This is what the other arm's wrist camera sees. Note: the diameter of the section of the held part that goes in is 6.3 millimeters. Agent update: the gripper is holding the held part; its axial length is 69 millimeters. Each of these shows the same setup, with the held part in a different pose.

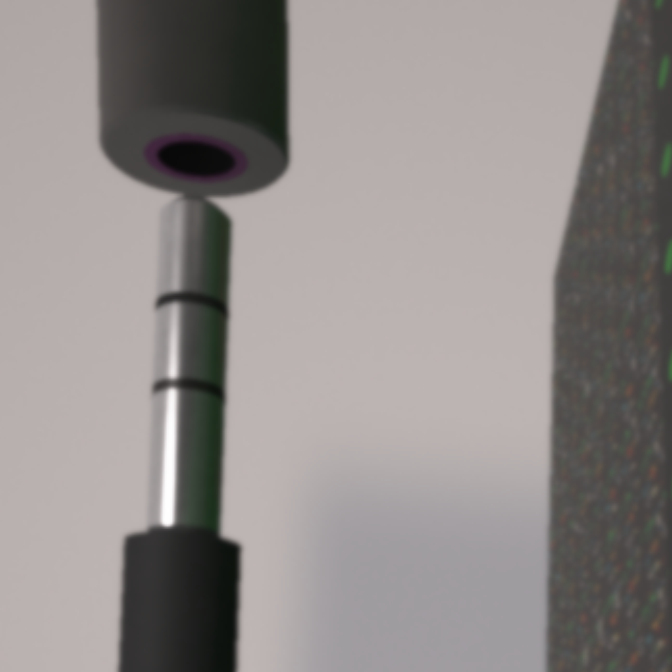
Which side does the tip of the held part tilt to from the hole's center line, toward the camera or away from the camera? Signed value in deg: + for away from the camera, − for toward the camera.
7
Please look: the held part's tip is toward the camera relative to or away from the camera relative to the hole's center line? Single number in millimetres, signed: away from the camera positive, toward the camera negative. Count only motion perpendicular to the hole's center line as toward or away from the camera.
-3.7
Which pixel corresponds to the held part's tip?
(196, 209)

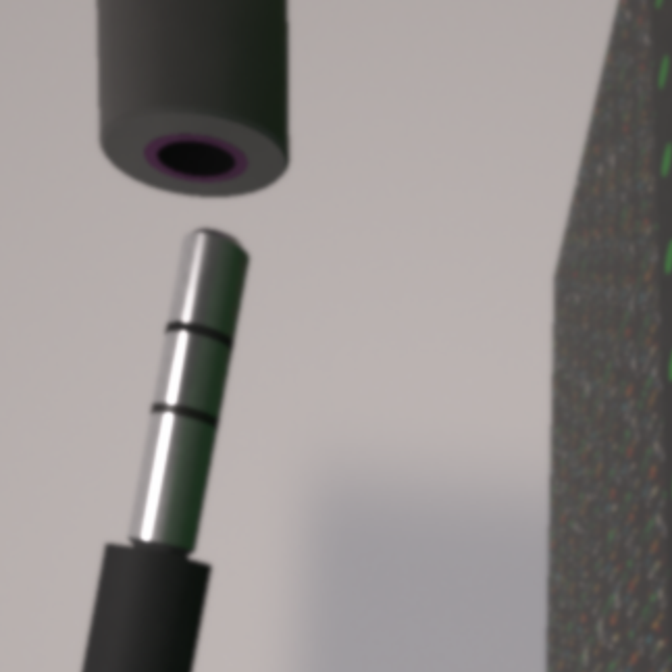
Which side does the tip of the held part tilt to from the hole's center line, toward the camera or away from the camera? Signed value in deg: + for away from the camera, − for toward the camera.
0
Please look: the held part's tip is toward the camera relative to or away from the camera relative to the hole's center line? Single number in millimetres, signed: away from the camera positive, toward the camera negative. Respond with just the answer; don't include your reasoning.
0.8
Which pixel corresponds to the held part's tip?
(218, 239)

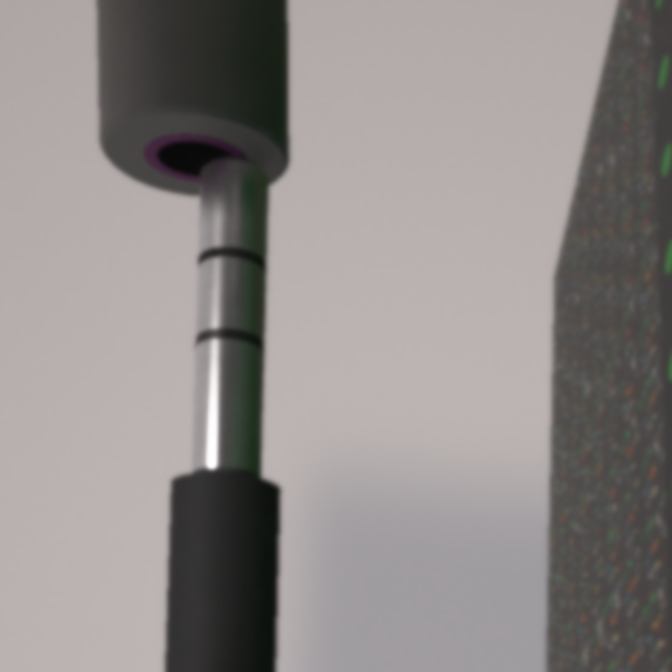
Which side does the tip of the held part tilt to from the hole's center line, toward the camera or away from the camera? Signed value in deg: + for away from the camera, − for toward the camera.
7
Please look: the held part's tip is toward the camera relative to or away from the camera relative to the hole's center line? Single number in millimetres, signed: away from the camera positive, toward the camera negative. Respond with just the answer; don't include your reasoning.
0.6
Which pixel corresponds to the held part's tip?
(235, 170)
